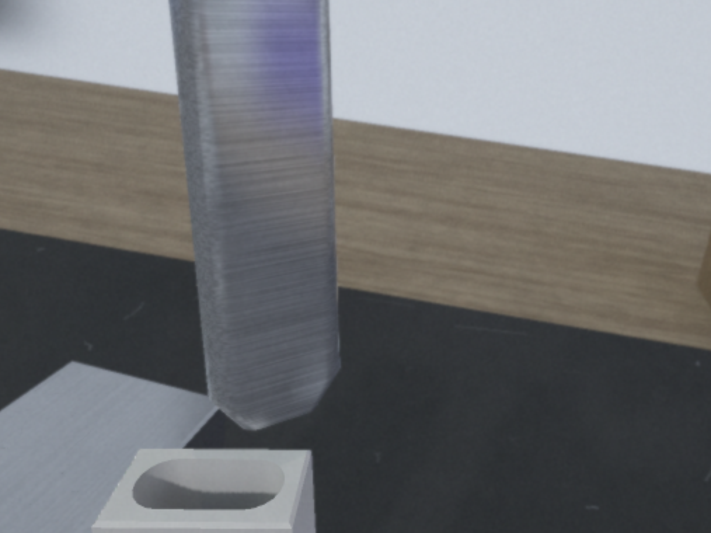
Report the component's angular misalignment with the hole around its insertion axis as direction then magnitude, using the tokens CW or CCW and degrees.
CCW 31
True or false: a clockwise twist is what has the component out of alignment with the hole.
False
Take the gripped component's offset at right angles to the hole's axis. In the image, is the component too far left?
No
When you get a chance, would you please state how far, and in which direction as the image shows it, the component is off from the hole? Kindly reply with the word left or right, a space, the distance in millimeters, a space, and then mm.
right 7.4 mm
